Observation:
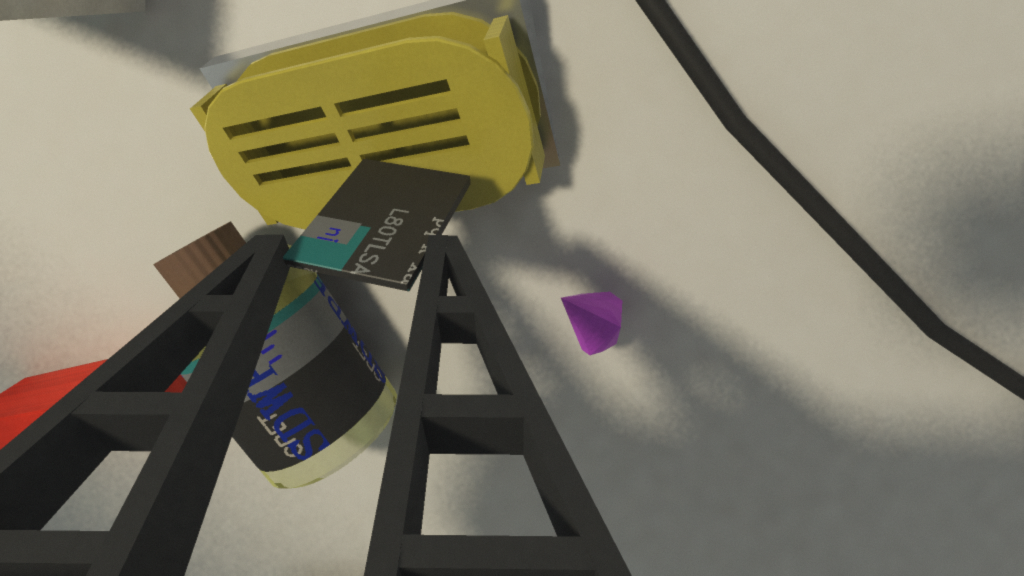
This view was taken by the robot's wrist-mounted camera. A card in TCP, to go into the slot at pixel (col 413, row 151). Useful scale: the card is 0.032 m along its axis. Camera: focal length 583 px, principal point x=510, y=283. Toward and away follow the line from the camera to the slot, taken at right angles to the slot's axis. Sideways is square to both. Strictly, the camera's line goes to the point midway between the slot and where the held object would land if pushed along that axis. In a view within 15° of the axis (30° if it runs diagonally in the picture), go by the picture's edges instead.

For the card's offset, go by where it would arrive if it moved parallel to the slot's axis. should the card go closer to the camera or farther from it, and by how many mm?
closer to the camera, 1.1 mm
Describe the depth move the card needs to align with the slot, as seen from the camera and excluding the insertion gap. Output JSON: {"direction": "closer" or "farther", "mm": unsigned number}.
{"direction": "closer", "mm": 1.1}
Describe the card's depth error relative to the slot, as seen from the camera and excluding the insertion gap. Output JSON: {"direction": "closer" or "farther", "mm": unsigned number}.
{"direction": "farther", "mm": 1.1}
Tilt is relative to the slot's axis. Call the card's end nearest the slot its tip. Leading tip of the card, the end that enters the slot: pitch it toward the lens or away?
Away
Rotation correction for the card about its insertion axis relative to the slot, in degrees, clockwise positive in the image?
-15
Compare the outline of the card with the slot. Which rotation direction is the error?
Clockwise
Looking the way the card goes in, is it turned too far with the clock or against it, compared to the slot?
With it
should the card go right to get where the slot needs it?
no
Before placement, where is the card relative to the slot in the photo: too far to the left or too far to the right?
It's too far to the right.
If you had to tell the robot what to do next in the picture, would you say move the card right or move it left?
I'd say move it left.
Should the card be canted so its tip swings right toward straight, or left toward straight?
Left
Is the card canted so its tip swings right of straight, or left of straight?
Right
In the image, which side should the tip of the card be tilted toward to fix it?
Left
